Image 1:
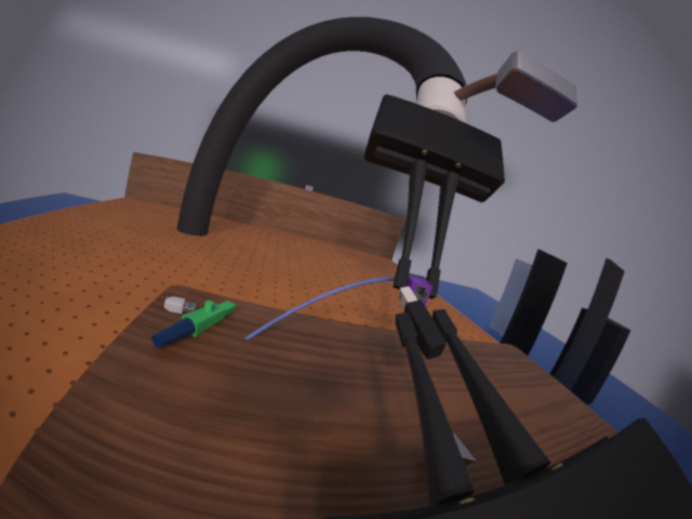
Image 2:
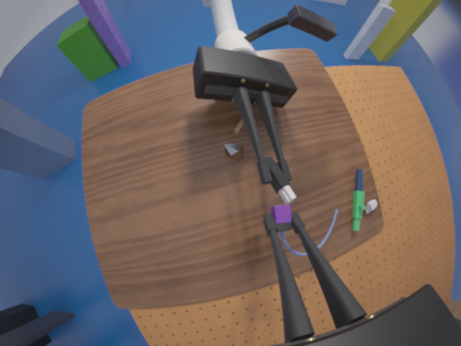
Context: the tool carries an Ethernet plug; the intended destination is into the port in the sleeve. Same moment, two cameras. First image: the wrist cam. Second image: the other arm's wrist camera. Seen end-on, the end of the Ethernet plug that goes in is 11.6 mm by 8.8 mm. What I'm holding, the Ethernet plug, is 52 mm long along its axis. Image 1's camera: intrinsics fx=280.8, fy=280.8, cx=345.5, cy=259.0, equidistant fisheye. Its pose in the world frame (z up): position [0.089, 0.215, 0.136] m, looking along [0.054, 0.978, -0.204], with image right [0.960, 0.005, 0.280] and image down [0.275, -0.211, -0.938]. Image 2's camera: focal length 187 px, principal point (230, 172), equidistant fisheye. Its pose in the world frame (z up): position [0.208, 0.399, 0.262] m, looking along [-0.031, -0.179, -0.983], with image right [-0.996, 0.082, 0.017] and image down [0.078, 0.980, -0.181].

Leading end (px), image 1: (403, 293)
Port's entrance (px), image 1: (419, 294)
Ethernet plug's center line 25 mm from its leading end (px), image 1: (418, 319)
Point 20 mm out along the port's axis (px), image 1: (426, 305)
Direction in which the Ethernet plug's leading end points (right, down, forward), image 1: [-0.24, -0.58, 0.78]
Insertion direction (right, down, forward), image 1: [0.01, -0.23, 0.97]
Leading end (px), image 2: (291, 201)
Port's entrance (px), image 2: (279, 205)
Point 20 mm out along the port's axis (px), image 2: (277, 185)
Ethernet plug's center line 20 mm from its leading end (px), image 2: (280, 184)
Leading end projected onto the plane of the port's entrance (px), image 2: (291, 204)
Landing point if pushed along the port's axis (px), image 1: (402, 291)

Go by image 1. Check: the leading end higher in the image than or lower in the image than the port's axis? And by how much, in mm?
2 mm higher

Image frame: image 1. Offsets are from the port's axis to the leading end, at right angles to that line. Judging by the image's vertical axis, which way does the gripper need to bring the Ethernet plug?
Down

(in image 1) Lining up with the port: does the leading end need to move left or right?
Right

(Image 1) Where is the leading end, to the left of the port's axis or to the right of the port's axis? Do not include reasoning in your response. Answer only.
Left

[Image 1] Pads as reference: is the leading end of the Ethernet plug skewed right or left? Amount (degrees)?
11° left

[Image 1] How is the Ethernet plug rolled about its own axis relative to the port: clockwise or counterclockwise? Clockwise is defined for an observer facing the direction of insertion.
Counterclockwise

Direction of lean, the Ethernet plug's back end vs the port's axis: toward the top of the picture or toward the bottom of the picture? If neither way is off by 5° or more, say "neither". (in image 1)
Down
